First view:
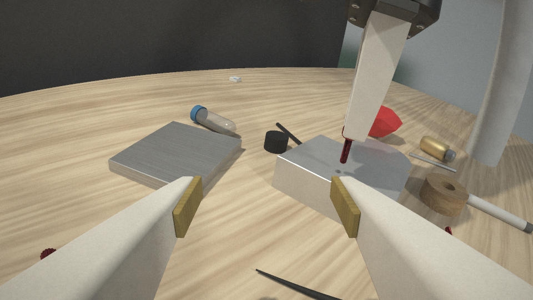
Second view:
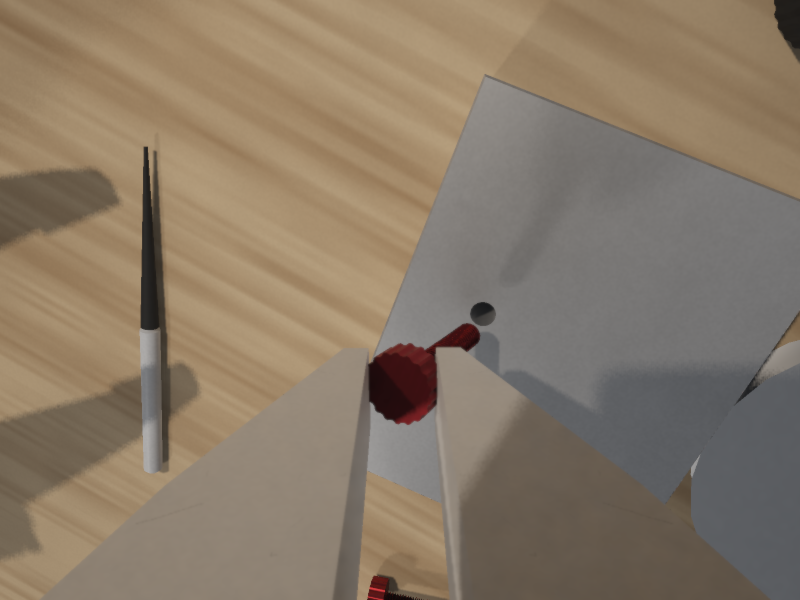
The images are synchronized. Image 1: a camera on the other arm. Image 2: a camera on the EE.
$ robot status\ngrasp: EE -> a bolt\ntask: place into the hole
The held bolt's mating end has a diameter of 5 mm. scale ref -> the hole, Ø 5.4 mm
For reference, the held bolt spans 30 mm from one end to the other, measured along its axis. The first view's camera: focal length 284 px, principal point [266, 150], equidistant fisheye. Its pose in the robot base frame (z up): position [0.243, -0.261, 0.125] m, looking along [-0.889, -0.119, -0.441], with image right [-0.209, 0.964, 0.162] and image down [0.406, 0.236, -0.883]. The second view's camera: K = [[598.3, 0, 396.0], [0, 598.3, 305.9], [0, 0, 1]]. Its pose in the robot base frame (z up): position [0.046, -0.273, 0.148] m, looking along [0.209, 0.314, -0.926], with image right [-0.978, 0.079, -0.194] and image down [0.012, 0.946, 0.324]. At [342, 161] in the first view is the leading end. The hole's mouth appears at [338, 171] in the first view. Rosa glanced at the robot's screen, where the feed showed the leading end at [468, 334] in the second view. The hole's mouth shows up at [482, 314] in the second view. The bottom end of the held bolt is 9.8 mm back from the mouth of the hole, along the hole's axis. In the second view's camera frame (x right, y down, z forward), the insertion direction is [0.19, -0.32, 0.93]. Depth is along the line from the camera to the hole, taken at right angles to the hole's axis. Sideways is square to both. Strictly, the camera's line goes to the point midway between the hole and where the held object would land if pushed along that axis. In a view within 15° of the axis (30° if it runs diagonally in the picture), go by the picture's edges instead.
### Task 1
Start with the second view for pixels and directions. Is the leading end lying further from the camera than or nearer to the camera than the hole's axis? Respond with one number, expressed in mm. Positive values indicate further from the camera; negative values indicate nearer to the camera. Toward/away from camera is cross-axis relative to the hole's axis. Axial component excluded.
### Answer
1
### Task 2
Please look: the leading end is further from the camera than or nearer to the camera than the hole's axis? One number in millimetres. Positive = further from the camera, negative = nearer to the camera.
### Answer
1
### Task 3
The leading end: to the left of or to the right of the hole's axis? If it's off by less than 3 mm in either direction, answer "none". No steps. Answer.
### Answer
none
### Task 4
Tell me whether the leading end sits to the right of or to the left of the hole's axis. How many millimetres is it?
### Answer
Left, 2 mm
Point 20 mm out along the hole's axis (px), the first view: [345, 147]
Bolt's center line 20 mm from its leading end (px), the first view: [348, 140]
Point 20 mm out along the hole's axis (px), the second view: [476, 351]
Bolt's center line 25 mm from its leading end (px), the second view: [410, 378]
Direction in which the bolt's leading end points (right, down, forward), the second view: [0.48, -0.24, 0.84]
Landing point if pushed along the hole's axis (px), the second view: [472, 317]
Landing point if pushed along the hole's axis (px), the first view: [339, 173]
